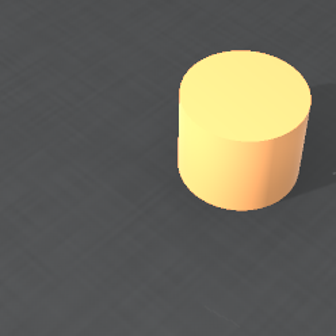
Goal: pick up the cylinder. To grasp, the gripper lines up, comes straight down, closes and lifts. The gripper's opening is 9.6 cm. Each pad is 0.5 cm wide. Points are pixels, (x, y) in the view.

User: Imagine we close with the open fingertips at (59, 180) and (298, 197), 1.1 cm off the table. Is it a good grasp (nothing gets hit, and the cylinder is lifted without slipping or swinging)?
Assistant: No.
